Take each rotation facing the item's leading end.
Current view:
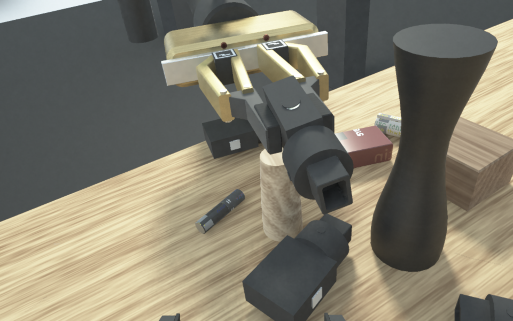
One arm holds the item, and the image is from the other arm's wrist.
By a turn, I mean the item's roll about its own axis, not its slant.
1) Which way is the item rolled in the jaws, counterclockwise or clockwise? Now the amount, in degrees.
11° counterclockwise
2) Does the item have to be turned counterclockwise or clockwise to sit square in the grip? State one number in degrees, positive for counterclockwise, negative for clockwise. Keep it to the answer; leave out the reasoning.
-11
